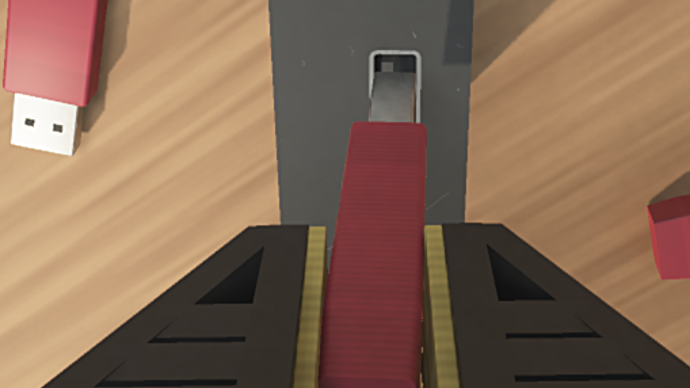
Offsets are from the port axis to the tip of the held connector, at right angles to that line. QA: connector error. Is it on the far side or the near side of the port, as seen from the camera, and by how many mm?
Near side, 1.6 mm
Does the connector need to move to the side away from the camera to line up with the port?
Yes
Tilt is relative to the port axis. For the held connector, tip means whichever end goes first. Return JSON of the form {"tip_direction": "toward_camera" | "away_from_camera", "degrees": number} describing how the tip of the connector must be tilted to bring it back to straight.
{"tip_direction": "away_from_camera", "degrees": 4.2}
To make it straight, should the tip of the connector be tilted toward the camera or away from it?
The tip should be tilted 4.2° away from the camera.
